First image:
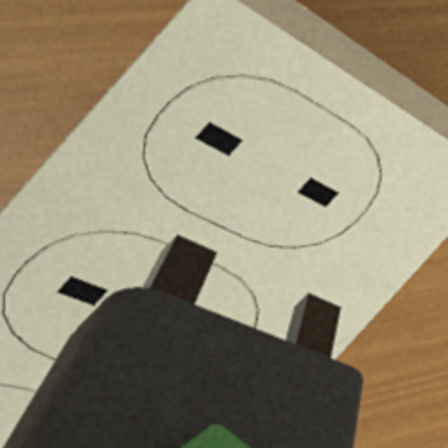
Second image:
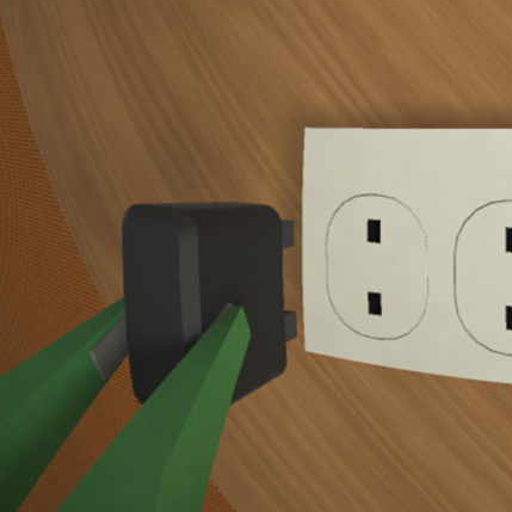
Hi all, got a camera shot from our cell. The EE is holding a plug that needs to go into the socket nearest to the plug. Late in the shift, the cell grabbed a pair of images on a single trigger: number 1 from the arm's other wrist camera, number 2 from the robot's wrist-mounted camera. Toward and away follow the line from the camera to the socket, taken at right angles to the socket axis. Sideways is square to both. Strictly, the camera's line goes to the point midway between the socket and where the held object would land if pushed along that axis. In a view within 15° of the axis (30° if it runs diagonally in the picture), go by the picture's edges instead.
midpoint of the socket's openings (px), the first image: (270, 167)
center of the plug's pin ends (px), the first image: (258, 278)
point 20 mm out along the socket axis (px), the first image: (261, 210)
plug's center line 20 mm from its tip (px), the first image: (227, 368)
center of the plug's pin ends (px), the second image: (288, 278)
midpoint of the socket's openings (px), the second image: (374, 267)
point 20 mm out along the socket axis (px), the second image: (337, 275)
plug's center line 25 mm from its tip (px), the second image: (234, 294)
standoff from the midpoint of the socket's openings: 42 mm
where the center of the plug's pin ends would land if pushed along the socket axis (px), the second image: (375, 261)
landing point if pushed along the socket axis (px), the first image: (278, 172)
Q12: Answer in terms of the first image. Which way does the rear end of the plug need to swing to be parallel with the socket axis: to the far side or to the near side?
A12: near side
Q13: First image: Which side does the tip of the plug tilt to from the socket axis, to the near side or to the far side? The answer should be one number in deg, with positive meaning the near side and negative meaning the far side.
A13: 10
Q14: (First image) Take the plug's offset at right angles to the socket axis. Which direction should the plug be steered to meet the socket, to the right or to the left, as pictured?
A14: It should be steered to the left.
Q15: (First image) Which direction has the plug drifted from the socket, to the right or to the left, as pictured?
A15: It has drifted to the right.
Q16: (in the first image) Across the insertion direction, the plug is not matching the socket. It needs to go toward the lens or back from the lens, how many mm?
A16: Toward the lens, 1 mm.
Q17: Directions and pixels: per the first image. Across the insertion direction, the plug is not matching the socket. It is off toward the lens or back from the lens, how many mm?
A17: Back from the lens, 1 mm.
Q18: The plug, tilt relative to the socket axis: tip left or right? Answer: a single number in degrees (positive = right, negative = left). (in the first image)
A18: 5
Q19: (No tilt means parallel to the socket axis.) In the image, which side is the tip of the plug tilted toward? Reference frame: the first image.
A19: Right
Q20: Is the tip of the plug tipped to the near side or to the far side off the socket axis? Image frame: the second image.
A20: far side
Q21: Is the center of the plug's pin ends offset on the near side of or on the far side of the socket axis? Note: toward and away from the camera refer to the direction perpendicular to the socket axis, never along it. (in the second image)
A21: near side
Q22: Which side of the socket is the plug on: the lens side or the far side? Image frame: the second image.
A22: the lens side
